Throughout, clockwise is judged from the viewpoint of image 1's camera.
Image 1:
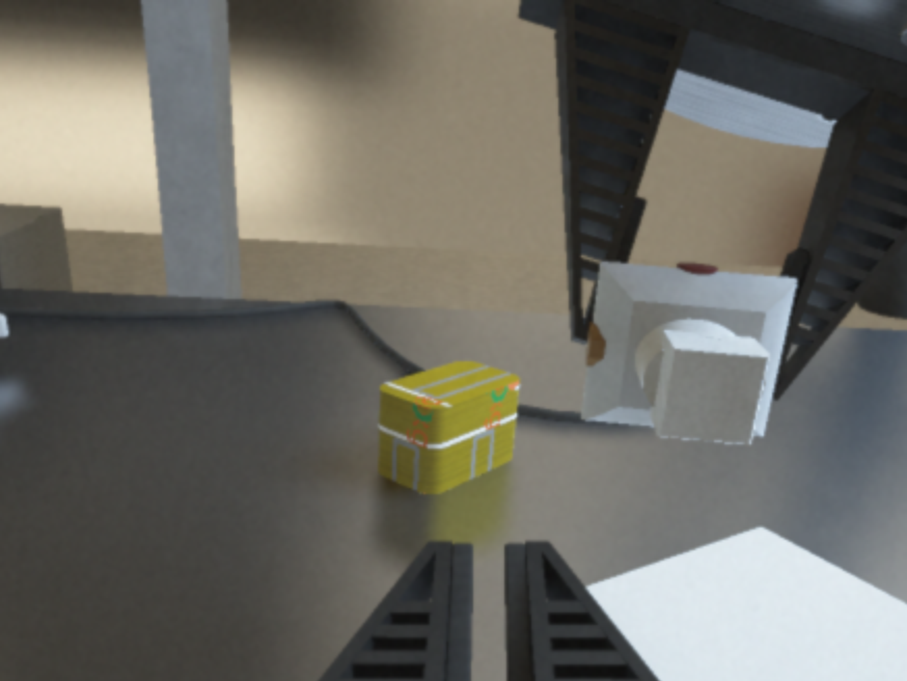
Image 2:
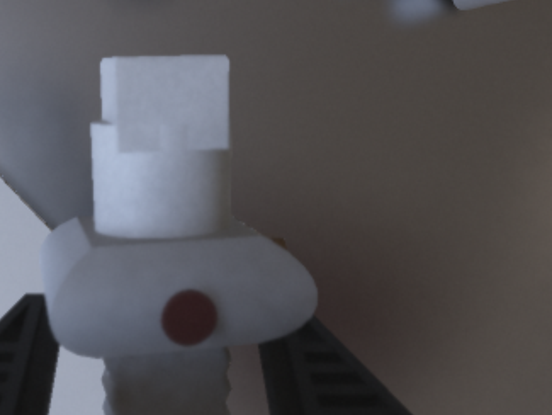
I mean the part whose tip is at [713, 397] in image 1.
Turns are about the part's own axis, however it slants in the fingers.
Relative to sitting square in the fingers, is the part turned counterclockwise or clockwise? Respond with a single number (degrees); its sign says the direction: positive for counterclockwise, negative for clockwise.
12.0

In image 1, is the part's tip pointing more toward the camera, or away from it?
Toward
